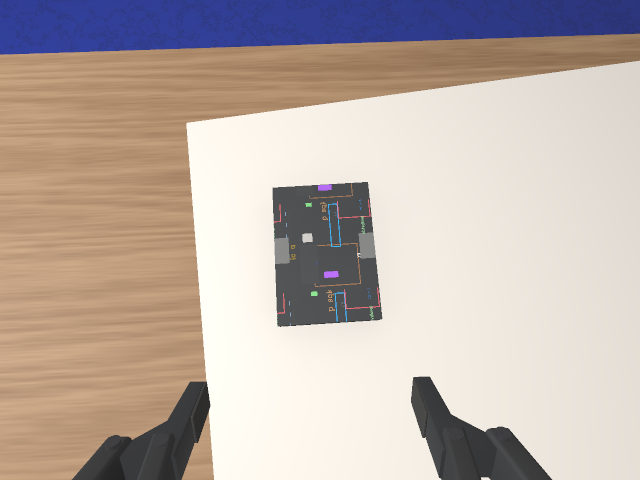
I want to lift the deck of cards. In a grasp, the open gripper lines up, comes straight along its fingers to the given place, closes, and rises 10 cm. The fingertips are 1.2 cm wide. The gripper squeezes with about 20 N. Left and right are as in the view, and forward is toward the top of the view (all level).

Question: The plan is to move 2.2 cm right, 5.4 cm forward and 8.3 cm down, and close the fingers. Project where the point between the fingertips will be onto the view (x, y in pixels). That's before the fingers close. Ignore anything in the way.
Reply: [347, 284]

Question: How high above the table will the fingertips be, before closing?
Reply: 0.8 cm

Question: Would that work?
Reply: No

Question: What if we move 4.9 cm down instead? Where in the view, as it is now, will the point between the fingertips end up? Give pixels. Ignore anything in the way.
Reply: [312, 377]

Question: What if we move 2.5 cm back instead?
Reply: [310, 461]

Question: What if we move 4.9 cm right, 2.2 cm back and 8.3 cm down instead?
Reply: [395, 410]
